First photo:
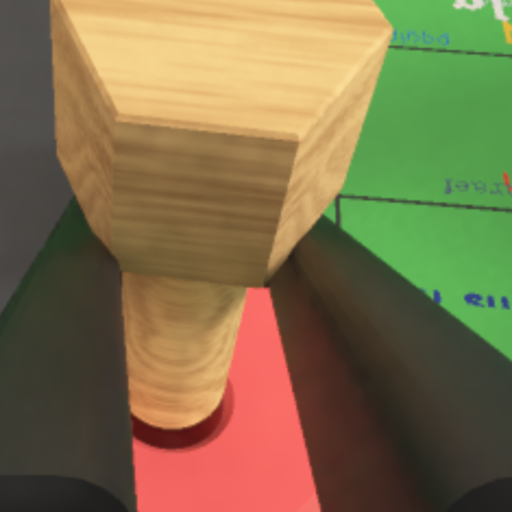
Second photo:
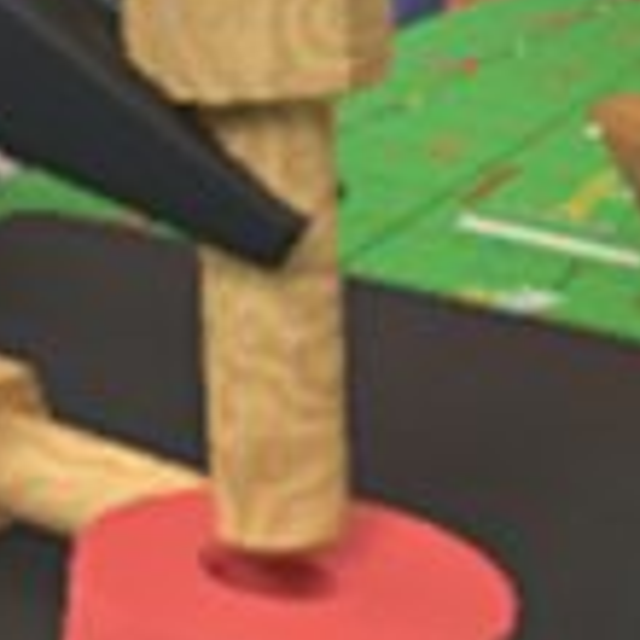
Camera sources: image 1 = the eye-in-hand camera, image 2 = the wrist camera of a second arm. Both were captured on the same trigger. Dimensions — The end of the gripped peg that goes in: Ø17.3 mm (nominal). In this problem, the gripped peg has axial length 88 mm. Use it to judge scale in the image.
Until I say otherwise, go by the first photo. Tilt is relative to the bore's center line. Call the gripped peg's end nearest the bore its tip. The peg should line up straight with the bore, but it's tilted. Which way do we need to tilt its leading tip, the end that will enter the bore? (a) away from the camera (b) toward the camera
b
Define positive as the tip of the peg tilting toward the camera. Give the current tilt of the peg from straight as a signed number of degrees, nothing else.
-10
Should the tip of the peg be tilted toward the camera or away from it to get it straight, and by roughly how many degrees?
Toward the camera, 10°
